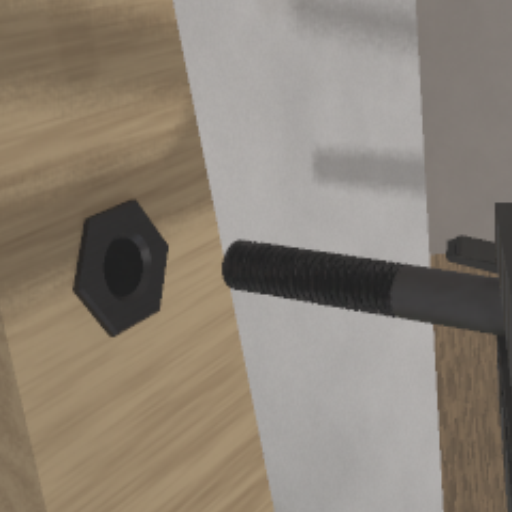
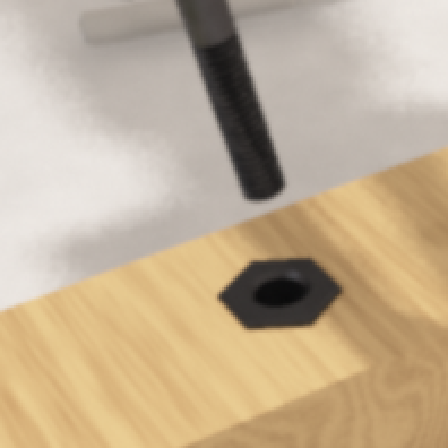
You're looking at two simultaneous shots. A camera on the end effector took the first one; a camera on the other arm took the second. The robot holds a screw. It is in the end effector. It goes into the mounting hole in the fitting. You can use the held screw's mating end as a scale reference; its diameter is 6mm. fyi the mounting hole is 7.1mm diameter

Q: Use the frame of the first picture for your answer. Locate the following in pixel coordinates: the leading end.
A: (236, 264)
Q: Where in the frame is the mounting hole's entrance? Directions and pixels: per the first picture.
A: (128, 266)
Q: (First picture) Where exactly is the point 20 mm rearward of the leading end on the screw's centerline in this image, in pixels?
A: (384, 288)
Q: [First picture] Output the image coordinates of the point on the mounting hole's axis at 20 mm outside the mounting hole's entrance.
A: (265, 261)
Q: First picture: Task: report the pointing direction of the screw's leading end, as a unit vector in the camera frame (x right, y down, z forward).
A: [-0.89, -0.07, 0.45]
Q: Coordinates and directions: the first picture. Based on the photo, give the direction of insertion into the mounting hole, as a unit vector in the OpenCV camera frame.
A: [-0.91, 0.09, 0.41]
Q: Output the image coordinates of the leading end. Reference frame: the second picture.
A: (264, 189)
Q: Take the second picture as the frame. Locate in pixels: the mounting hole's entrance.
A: (279, 288)
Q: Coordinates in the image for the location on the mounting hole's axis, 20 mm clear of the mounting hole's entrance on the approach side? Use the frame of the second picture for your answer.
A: (262, 161)
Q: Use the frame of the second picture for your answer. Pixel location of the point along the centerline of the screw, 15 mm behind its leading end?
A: (230, 88)
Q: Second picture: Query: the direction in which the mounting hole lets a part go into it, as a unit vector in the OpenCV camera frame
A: [0.04, 0.76, 0.65]
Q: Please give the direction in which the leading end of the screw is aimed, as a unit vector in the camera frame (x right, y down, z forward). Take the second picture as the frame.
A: [0.20, 0.73, 0.65]
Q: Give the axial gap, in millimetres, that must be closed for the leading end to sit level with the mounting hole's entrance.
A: 15.9 mm
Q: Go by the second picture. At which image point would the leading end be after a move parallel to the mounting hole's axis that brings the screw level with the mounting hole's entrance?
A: (277, 289)
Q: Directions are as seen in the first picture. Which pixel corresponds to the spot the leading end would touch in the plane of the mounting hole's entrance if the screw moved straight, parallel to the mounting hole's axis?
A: (129, 268)
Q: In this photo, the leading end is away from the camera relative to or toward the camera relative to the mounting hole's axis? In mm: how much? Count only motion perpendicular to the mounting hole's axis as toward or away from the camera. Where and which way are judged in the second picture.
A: toward, 0.2 mm
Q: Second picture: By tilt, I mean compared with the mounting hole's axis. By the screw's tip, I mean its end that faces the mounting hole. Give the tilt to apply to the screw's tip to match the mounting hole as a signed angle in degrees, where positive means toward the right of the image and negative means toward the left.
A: -9°
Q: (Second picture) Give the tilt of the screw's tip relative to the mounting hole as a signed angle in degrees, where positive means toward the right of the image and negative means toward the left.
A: +9°
